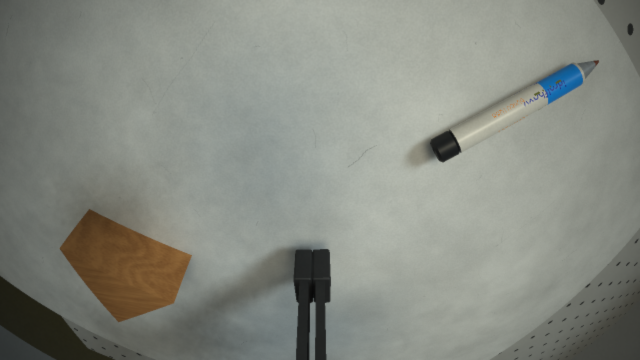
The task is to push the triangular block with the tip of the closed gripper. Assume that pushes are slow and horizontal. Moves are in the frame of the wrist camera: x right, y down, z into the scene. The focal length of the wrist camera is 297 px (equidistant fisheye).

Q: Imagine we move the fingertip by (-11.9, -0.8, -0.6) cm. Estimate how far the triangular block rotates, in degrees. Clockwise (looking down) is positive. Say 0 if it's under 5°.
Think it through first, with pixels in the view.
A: The push goes from (313, 262) to (91, 233).
In the view, it goes mostly left.
The center of mass is at (125, 272). Projected to the push's height, it's at (130, 263).
The push's line passes above the center of mass.
Pushing left, above the center of mass, turns it counterclockwise.
Answer: -15
